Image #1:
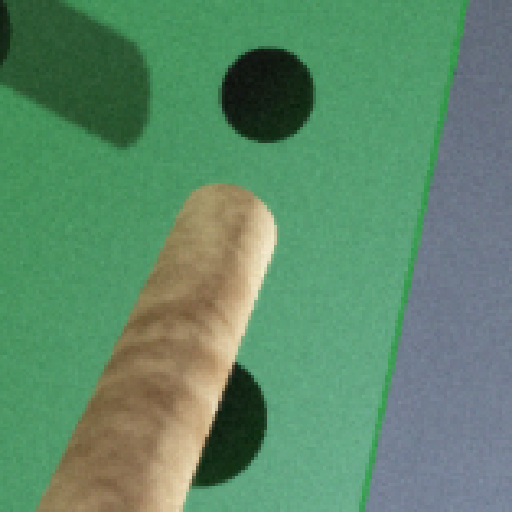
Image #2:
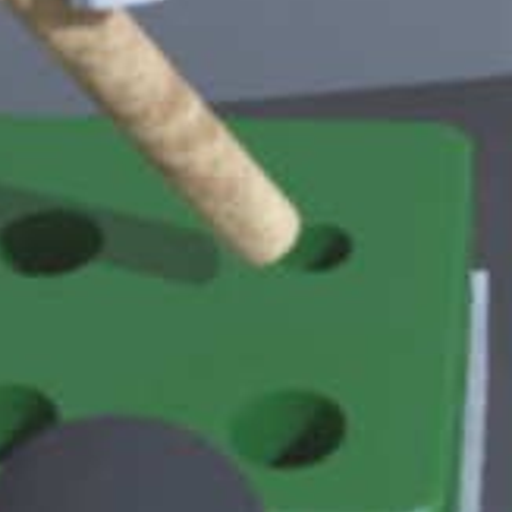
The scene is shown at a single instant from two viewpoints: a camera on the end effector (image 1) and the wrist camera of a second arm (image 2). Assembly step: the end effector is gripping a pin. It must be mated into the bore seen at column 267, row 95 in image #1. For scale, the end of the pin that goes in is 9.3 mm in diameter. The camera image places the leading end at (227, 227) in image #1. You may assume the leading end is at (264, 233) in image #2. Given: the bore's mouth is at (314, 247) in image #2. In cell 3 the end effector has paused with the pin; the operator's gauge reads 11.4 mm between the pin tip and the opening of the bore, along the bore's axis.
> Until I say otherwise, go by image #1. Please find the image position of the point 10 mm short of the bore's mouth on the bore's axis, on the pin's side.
(294, 117)
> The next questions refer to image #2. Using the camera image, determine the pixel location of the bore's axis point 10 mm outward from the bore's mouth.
(311, 186)
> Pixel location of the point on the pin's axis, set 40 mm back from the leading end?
(104, 51)
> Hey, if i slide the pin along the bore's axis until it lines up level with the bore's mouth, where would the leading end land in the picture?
(269, 303)
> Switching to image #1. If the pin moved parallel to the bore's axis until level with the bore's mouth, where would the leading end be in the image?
(201, 194)
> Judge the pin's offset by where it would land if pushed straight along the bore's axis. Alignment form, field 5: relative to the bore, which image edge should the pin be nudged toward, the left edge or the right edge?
Right edge
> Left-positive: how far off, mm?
6.9 mm
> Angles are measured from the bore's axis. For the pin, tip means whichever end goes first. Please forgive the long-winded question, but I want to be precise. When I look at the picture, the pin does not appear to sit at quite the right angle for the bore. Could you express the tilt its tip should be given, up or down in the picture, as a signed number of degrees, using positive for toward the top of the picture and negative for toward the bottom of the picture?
-13.0°
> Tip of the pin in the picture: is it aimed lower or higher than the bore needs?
higher
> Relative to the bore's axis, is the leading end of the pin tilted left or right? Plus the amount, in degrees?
right, 24.9°
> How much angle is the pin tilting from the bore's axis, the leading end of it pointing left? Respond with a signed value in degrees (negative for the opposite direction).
-24.9
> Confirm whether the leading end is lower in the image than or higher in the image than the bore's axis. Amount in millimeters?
lower, 10.2 mm
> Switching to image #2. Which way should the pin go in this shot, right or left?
It should go right.
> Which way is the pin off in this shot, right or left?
It's off to the left.
